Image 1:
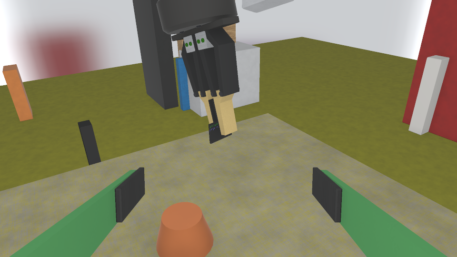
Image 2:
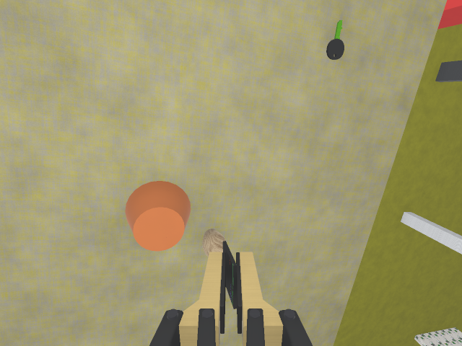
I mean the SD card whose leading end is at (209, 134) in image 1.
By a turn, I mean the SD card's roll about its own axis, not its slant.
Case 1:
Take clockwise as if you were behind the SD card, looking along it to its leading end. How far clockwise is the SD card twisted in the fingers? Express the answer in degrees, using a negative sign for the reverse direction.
-16
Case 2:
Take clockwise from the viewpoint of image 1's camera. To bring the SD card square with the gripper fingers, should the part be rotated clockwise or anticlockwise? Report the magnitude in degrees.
16 deg anticlockwise
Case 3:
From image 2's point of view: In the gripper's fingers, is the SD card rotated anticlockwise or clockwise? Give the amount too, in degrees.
16 deg anticlockwise
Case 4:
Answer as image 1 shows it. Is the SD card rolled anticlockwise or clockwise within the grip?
clockwise
